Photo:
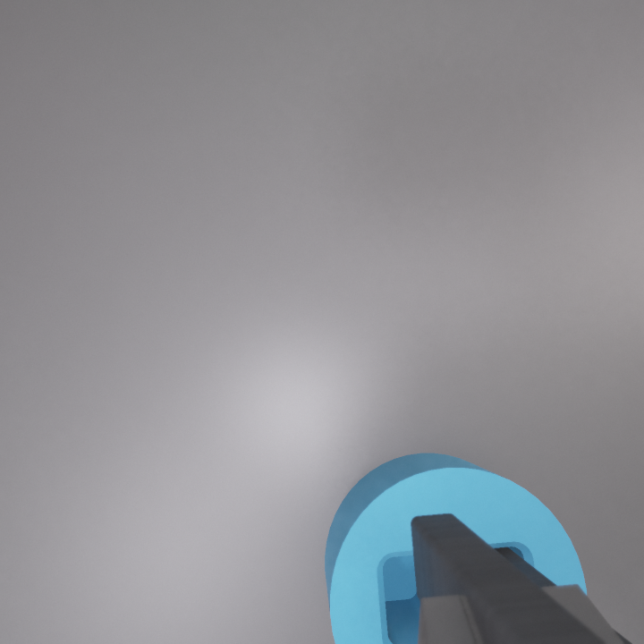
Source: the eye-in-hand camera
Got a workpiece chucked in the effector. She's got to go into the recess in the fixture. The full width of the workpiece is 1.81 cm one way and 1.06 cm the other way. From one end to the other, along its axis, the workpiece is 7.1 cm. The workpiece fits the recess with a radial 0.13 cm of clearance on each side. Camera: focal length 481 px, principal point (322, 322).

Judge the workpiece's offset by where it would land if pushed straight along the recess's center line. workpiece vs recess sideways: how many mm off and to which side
3.0 mm, right
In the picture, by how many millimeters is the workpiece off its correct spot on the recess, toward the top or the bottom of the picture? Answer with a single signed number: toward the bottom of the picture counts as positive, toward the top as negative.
-14.5 mm
